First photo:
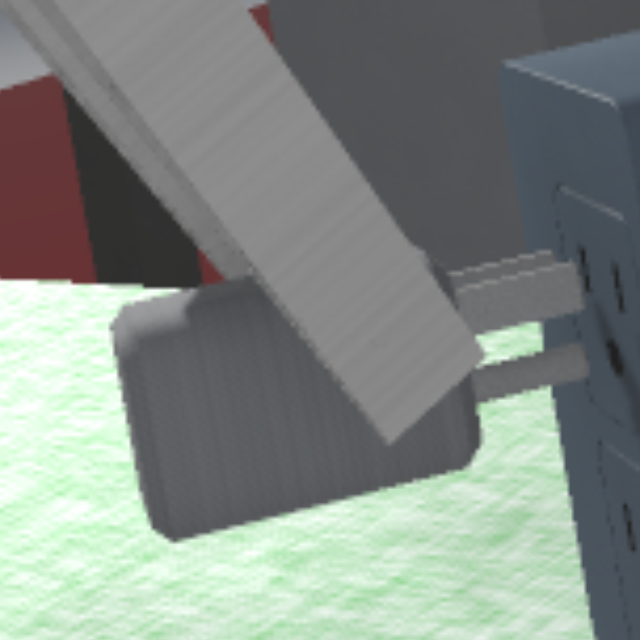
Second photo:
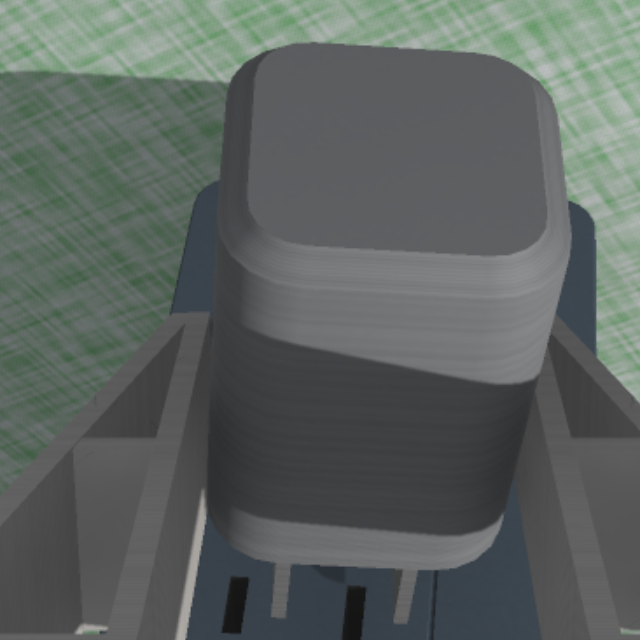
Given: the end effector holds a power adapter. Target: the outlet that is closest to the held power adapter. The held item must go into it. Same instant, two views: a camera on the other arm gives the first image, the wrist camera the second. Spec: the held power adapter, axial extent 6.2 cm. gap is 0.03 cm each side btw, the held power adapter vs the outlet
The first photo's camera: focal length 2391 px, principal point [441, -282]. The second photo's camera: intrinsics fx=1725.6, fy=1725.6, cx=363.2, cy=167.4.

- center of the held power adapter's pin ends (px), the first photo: [576, 315]
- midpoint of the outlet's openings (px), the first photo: [607, 315]
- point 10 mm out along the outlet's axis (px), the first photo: [539, 333]
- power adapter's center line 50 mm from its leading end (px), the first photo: [218, 402]
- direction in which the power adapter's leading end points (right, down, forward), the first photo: [0.96, -0.18, 0.21]
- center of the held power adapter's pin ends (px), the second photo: [339, 553]
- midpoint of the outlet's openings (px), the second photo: [300, 567]
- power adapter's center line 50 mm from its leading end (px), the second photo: [383, 240]
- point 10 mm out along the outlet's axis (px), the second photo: [297, 515]
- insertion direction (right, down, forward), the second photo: [0.00, 0.71, 0.71]
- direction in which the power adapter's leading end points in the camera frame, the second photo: [-0.09, 0.70, 0.71]
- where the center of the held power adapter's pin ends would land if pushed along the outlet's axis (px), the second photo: [340, 568]
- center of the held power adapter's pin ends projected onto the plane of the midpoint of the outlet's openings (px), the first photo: [596, 310]
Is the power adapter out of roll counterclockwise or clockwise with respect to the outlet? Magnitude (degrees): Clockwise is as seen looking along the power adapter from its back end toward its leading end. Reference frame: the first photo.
counterclockwise, 5 deg
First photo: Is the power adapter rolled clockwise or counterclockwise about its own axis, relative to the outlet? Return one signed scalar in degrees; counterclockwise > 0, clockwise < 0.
5
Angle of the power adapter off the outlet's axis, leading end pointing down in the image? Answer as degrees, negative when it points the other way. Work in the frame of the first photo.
1
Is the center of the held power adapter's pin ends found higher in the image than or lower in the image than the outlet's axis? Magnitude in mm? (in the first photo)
higher, 0.9 mm
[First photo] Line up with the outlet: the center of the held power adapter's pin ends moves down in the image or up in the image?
down
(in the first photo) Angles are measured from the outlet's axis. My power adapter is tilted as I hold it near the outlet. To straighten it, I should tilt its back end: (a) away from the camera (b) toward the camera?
b
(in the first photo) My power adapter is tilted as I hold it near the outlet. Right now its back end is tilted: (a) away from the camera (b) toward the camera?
a
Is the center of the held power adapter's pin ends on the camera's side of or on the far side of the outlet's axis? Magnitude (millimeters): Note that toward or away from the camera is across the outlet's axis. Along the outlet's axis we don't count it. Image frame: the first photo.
far side, 4.2 mm
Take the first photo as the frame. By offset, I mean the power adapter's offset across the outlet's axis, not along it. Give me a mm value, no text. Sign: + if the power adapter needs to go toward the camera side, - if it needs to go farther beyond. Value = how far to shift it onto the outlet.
4.2
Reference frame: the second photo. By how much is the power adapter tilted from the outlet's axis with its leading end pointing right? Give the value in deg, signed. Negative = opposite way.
-5
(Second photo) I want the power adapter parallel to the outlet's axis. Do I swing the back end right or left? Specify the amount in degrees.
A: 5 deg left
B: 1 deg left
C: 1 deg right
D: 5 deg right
A
